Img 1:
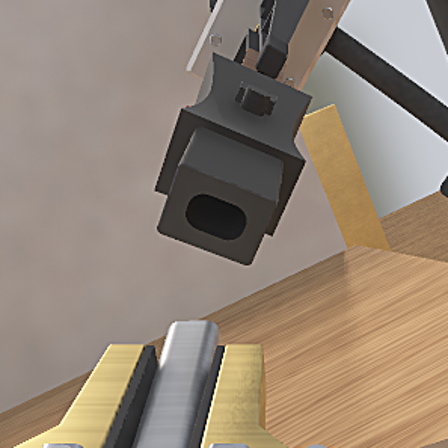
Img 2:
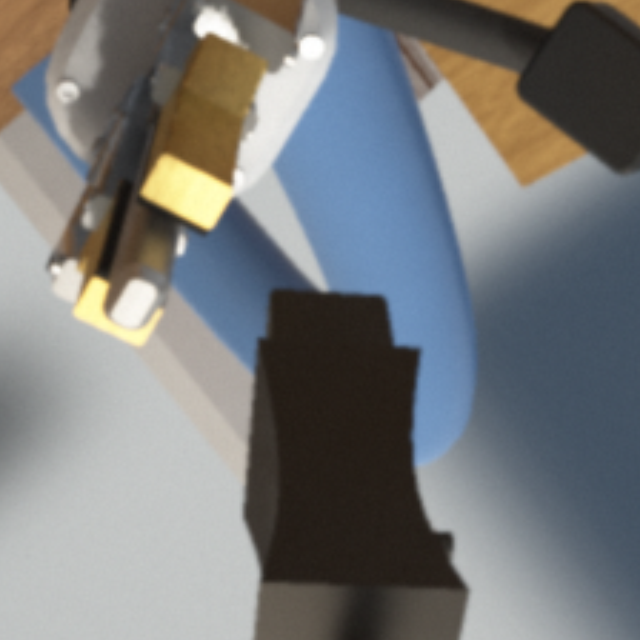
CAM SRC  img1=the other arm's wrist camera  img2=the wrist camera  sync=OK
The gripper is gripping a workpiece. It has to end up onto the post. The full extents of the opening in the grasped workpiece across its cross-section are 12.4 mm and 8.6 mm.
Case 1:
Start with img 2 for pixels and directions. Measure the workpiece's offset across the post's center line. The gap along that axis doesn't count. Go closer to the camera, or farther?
Closer.
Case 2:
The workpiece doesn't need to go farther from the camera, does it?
No, it doesn't.
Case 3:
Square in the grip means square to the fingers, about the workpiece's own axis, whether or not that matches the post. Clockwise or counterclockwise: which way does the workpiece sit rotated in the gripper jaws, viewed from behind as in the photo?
Clockwise
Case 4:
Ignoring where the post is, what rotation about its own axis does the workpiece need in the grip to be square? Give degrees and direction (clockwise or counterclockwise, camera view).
6.4° counterclockwise
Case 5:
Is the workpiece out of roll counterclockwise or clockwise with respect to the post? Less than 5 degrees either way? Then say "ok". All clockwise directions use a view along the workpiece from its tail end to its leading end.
Counterclockwise
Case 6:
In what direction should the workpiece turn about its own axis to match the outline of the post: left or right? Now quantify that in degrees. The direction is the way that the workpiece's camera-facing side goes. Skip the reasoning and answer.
Right, 24.6 degrees
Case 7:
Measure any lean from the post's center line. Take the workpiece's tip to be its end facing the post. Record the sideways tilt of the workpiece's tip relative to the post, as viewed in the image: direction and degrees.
Left, 2.6°
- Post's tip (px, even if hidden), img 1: (196, 330)
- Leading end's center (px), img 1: (216, 217)
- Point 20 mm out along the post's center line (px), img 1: (207, 286)
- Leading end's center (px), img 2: (322, 352)
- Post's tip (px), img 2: (134, 304)
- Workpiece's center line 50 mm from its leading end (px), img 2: (340, 581)
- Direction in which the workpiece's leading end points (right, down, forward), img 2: [-0.08, -0.53, 0.84]
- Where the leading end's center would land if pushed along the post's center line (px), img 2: (322, 348)
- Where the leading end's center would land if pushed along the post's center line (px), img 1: (215, 219)
